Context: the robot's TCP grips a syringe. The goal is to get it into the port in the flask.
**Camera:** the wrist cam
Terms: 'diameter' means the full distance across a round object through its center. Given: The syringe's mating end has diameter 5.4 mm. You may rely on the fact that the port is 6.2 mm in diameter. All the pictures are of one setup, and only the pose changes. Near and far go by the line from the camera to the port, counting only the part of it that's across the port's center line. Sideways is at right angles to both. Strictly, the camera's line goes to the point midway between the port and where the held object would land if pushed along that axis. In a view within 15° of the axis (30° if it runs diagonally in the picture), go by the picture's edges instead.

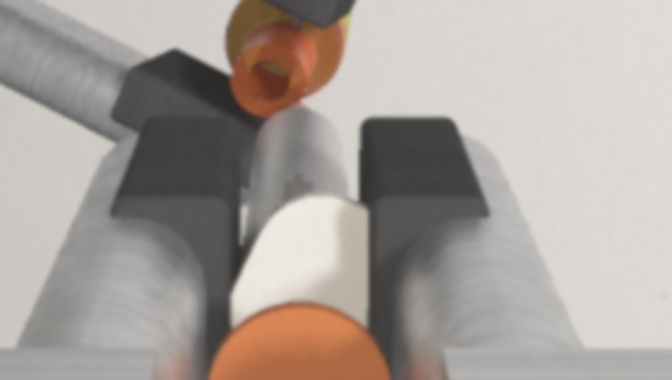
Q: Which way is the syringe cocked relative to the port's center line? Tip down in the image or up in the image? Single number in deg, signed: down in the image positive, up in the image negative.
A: 2
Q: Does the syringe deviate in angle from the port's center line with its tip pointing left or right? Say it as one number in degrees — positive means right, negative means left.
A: -4
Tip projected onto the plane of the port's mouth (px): (300, 109)
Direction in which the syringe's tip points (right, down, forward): [-0.01, -0.15, 0.99]
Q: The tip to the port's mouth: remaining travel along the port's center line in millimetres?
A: Can't tell exactly when looking along the axis: about 0 to 20 mm. A look from the side would settle it.

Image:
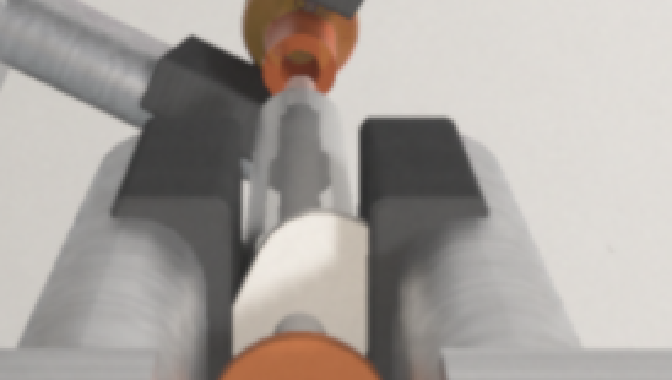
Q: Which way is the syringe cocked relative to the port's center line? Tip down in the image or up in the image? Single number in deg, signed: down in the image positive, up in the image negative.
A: 0
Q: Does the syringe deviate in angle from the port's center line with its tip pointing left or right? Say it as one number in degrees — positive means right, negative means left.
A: 0
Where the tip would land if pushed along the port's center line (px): (300, 70)
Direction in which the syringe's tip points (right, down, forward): [-0.01, -0.22, 0.98]
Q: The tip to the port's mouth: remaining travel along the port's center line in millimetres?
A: Can't tell exactly when looking along the axis: about 6 to 28 mm. A look from the side would settle it.

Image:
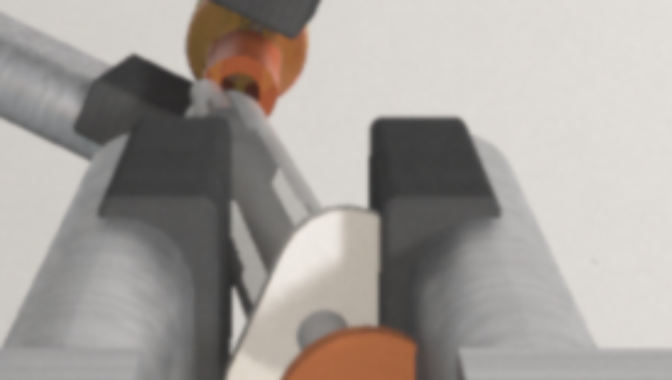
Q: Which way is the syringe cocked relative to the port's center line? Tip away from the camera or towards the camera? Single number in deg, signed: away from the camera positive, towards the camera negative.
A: 3
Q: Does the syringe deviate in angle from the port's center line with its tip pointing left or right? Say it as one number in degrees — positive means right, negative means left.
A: -10
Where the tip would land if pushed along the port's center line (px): (206, 90)
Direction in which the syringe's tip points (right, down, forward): [-0.19, -0.21, 0.96]
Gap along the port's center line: 2.0 mm

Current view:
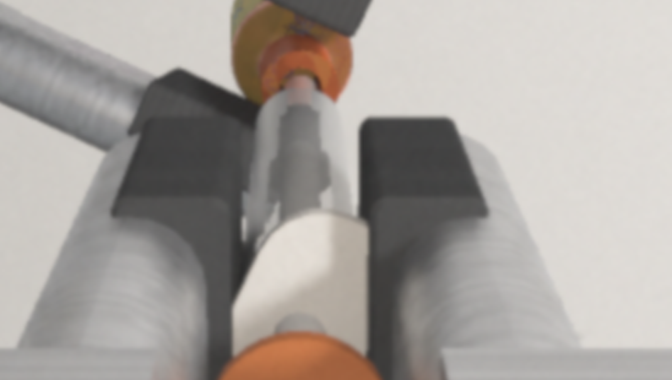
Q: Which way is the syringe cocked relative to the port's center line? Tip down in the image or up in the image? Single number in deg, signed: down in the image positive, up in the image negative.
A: -5
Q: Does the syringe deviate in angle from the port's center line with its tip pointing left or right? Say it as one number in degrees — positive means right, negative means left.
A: 3
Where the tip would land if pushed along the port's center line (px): (299, 89)
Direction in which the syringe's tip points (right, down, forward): [-0.01, -0.22, 0.98]
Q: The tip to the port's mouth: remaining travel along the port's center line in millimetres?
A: Can't tell exactly when looking along the axis: about 0 to 16 mm. A look from the side would settle it.

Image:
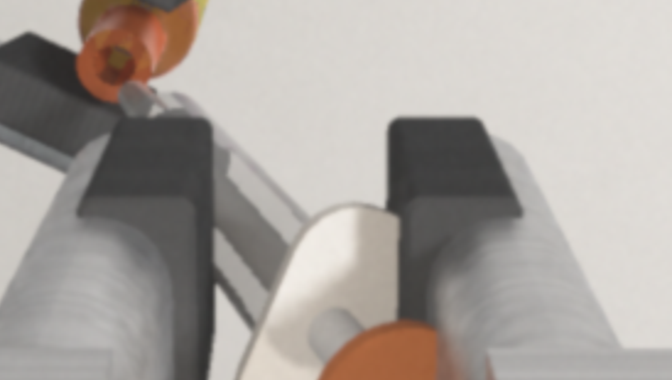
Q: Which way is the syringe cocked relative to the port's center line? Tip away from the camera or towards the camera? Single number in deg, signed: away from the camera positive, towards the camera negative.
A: 9
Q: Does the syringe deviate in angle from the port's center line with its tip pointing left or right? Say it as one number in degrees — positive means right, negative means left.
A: -16
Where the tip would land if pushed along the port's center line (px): (142, 74)
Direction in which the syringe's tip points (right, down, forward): [-0.32, -0.21, 0.92]
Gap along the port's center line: 11.6 mm

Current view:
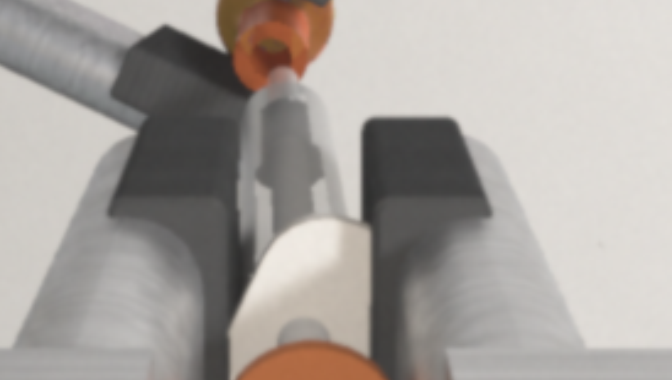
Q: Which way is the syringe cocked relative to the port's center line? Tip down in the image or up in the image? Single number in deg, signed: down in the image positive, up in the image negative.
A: -1
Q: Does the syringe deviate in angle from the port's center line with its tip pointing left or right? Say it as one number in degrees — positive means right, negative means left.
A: -2
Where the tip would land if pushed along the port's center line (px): (283, 65)
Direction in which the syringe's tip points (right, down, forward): [-0.04, -0.24, 0.97]
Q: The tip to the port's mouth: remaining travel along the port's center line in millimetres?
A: Can't tell exactly when looking along the axis: about 4 to 26 mm. A look from the side would settle it.

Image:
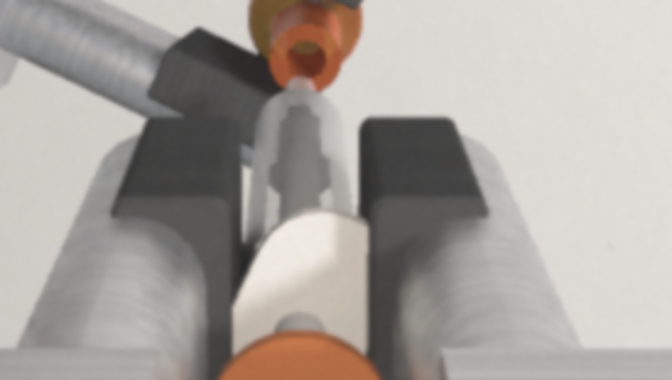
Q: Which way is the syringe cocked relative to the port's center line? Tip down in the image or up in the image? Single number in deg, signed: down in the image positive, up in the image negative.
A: 0
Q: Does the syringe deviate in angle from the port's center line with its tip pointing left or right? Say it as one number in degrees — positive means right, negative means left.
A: 0
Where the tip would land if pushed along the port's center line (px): (300, 65)
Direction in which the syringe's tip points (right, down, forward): [-0.01, -0.21, 0.98]
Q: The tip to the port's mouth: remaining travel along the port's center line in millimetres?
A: Can't tell exactly when looking along the axis: about 9 to 32 mm. A look from the side would settle it.

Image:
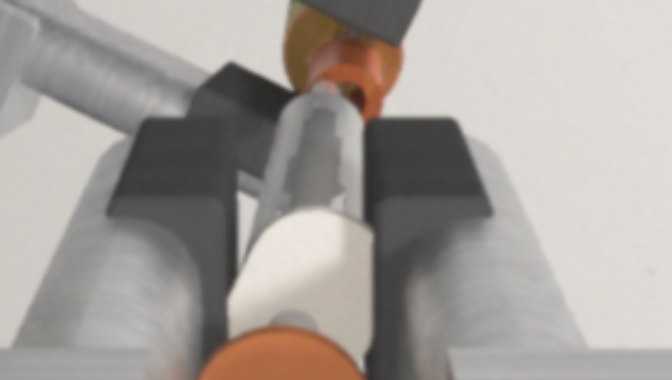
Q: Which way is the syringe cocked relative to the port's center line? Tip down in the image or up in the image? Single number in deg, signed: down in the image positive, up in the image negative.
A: 0
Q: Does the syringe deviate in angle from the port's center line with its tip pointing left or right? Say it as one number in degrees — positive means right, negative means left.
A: 2
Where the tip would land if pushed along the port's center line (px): (325, 91)
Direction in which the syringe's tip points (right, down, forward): [0.04, -0.21, 0.98]
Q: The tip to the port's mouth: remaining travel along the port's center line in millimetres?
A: Can't tell exactly when looking along the axis: about 0 to 18 mm. A look from the side would settle it.
